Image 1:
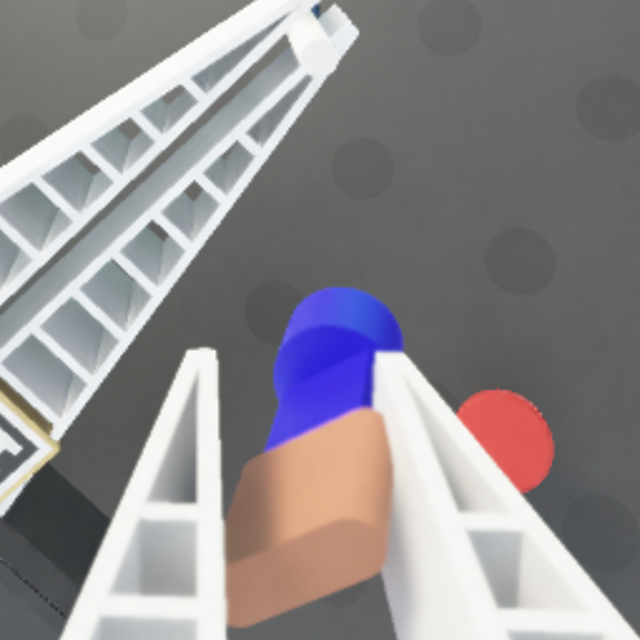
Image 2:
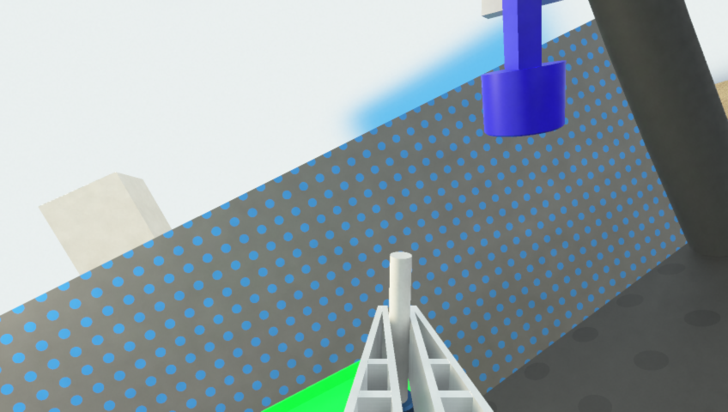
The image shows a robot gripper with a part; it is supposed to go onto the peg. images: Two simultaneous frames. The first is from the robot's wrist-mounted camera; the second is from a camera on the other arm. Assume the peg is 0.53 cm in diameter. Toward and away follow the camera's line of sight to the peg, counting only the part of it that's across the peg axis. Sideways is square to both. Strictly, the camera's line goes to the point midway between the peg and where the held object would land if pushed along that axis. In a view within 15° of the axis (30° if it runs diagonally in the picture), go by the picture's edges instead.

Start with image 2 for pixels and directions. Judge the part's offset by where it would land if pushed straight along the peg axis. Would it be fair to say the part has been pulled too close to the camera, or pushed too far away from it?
pulled
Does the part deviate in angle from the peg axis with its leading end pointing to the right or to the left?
right
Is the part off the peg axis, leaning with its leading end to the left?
no
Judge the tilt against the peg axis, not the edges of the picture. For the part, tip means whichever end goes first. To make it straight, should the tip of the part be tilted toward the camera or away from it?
The tip should be tilted 11° toward the camera.
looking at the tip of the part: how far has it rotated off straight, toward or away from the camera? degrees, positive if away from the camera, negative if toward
+11°
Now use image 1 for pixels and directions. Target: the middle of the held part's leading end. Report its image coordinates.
(345, 340)
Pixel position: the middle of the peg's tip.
(319, 58)
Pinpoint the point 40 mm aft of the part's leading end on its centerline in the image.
(292, 570)
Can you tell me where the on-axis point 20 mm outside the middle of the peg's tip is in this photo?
(338, 92)
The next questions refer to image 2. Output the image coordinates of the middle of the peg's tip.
(400, 255)
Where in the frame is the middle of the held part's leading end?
(522, 128)
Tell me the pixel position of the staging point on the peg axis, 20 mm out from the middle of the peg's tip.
(402, 173)
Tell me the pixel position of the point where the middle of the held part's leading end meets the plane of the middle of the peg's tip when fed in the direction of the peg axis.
(509, 287)
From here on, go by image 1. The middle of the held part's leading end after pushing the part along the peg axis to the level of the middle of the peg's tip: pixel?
(316, 240)
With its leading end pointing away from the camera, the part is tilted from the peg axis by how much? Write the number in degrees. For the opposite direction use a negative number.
+6
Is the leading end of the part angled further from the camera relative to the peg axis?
yes
